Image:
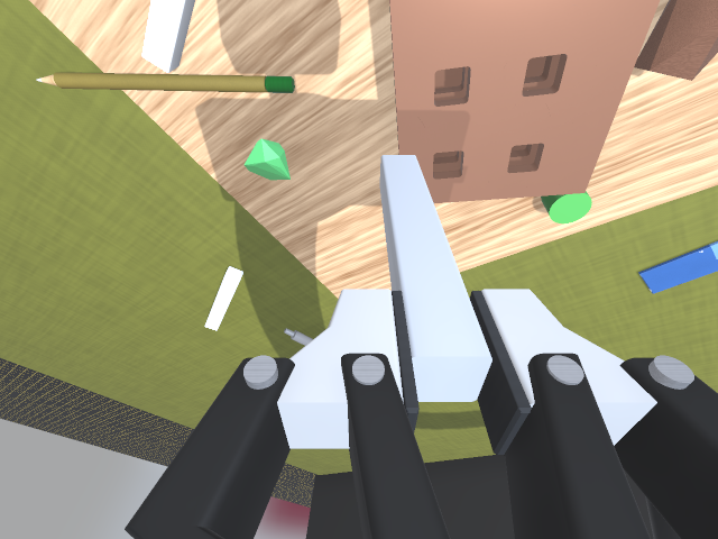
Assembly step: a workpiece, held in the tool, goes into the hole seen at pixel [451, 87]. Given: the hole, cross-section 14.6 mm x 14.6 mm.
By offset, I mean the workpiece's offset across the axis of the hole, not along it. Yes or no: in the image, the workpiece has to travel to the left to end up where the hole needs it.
No
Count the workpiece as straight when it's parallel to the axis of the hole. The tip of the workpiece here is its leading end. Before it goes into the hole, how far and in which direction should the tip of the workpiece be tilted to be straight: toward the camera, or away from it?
6° toward the camera
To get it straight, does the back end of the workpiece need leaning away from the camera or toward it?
Away from the camera
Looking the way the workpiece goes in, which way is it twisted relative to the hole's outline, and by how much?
Clockwise, 8°
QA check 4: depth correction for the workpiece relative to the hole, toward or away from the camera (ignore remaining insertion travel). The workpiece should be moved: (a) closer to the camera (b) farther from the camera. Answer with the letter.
a
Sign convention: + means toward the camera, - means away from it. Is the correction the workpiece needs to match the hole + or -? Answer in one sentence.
The correction is +.
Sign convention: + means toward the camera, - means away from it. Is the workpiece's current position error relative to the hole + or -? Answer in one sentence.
The error is -.
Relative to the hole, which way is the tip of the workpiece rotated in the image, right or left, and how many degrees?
Left, 7 degrees
